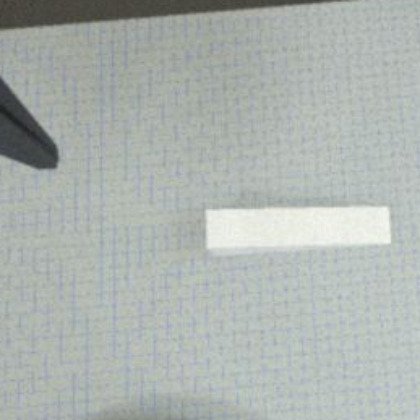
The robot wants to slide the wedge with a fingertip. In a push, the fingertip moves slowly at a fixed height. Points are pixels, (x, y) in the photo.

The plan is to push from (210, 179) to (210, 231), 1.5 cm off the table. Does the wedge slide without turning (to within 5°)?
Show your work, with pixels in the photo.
In the photo, it goes mostly down.
The center of mass is at (279, 230). Projected to the push's height, it's at (276, 226).
The push's line passes left of the center of mass.
Pushing down, left of the center of mass, turns it counterclockwise.
Answer: No
